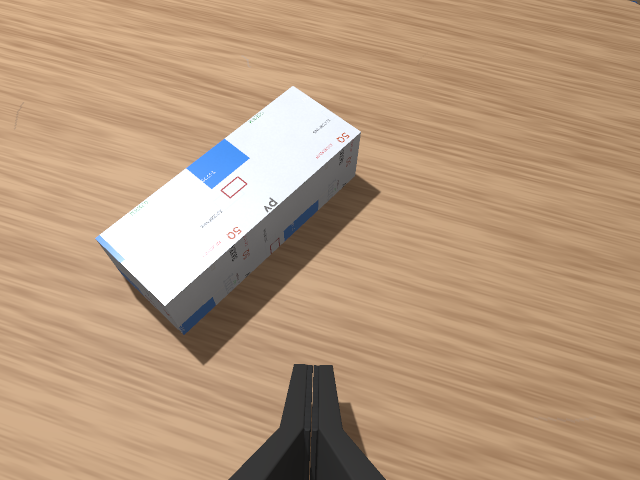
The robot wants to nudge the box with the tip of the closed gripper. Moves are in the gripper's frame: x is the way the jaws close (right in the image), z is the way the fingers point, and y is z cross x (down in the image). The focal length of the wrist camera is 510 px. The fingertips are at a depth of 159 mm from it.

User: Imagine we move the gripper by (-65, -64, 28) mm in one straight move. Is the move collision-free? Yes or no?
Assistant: No

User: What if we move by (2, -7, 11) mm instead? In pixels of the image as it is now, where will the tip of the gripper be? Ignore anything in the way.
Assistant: (318, 354)

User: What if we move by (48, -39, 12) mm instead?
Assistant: (471, 265)
